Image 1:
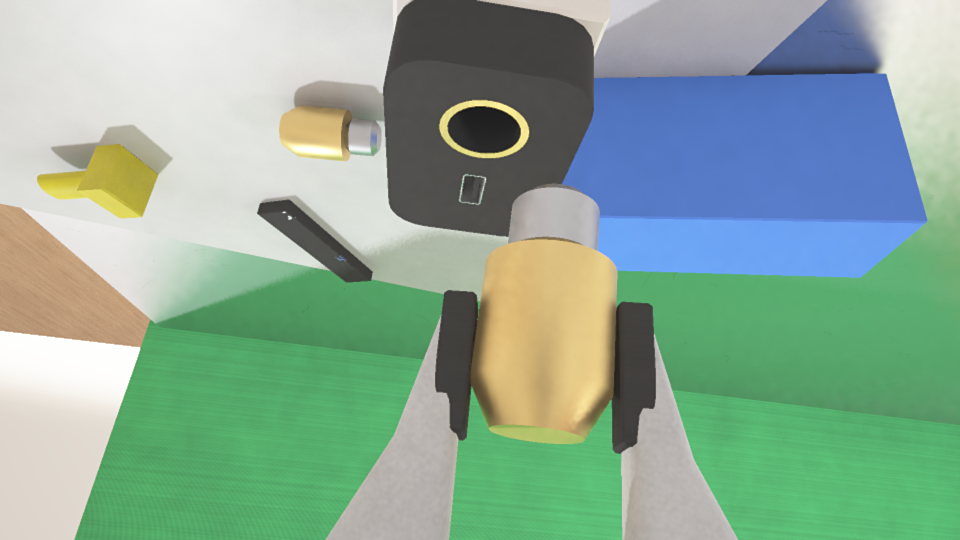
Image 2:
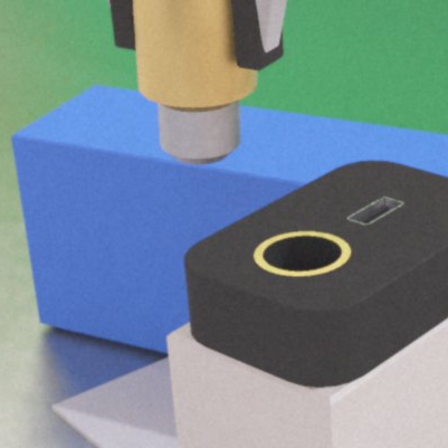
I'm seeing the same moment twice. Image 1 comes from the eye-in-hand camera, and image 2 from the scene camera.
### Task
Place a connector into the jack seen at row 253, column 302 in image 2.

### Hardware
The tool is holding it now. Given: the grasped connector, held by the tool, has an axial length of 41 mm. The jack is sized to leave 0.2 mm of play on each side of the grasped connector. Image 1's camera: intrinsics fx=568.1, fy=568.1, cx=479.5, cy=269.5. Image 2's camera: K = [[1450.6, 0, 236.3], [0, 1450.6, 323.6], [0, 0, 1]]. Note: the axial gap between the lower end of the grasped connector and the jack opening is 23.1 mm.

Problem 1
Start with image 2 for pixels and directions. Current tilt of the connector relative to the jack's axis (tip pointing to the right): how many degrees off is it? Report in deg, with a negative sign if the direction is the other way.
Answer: -2
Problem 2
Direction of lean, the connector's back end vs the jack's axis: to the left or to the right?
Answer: right
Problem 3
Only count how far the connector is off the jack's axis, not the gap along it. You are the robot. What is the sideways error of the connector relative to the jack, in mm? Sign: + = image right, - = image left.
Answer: -19 mm
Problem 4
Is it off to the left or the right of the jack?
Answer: left
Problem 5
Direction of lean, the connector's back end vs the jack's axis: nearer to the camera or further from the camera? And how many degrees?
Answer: 1° nearer
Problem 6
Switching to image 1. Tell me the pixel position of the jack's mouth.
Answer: (484, 131)
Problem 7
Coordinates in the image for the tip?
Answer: (556, 200)
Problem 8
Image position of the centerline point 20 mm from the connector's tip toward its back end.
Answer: (547, 303)
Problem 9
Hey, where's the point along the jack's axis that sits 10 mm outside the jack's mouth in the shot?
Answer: (480, 169)
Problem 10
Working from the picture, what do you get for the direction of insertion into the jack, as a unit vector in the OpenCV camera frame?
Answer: [0.08, -0.91, 0.42]
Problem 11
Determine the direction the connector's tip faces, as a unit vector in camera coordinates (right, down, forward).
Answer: [0.13, -0.90, 0.41]
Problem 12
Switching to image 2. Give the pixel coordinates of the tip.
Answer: (200, 152)
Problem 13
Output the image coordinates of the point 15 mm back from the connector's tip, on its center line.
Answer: (197, 79)
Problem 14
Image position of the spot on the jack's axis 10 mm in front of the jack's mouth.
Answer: (300, 208)
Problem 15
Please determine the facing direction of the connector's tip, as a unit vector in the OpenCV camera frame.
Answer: [0.03, 0.86, 0.52]
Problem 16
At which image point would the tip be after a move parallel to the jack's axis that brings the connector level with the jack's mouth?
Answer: (210, 259)
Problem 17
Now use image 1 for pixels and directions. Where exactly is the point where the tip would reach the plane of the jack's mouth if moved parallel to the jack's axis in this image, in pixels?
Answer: (559, 100)
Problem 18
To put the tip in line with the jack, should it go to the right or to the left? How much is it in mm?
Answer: 15 mm left
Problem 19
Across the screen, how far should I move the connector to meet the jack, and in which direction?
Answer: 15 mm to the left
